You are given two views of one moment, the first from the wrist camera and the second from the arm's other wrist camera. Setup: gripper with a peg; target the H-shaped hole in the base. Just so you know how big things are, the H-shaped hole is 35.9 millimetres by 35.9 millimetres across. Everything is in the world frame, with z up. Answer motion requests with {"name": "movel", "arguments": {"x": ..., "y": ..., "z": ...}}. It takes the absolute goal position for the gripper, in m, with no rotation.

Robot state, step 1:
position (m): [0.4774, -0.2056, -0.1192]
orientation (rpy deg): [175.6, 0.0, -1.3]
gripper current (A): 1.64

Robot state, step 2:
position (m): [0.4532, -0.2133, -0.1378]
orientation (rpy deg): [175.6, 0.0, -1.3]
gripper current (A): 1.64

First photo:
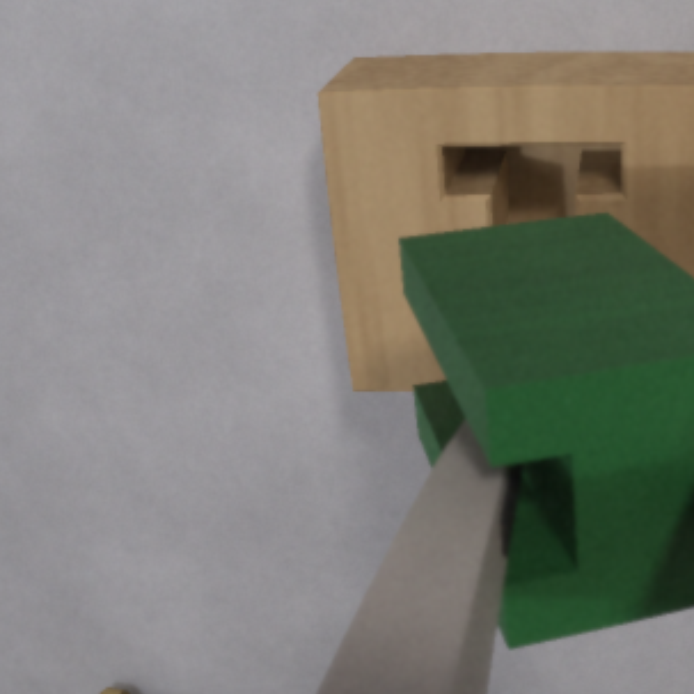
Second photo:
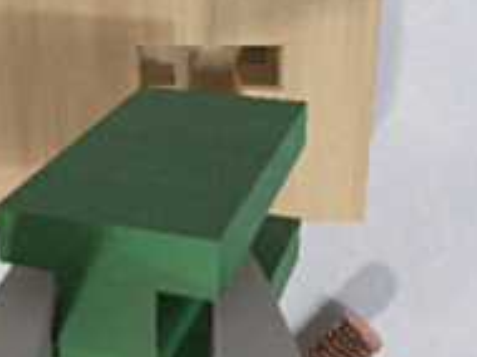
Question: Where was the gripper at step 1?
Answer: [0.4774, -0.2056, -0.1192]

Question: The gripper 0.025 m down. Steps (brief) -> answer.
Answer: Now at [0.4532, -0.2133, -0.1378]
Move by [0.0000, 0.0000, -0.0250]
x: 0.4532 + 0.0000 = 0.4532
y: -0.2133 + 0.0000 = -0.2133
z: -0.1378 - 0.0250 = -0.1628
=> {"name": "movel", "arguments": {"x": 0.4532, "y": -0.2133, "z": -0.1628}}
